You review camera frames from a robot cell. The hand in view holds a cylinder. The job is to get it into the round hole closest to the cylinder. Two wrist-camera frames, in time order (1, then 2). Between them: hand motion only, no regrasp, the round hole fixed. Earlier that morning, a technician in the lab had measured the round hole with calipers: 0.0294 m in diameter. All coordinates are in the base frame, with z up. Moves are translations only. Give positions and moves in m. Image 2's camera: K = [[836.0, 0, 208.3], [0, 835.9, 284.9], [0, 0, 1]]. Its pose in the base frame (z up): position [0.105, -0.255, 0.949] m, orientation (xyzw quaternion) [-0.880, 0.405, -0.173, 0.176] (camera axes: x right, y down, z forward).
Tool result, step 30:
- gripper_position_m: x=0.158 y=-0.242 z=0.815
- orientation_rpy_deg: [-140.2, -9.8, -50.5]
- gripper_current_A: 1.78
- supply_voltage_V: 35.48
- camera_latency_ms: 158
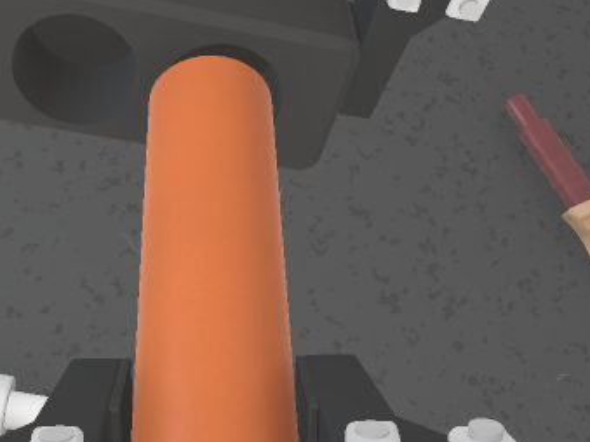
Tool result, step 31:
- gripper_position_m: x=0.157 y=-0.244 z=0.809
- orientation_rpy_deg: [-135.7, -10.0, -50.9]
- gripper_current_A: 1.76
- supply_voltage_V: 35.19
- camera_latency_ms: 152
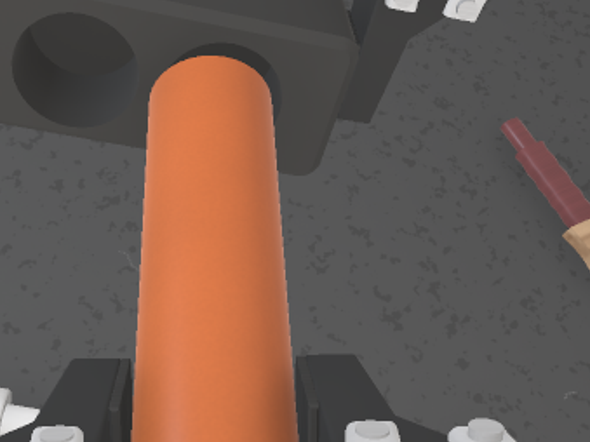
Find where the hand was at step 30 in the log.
x=0.158 y=-0.242 z=0.815
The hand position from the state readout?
x=0.157 y=-0.244 z=0.809
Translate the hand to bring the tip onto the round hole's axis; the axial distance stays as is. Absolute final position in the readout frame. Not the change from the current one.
x=0.158 y=-0.246 z=0.808
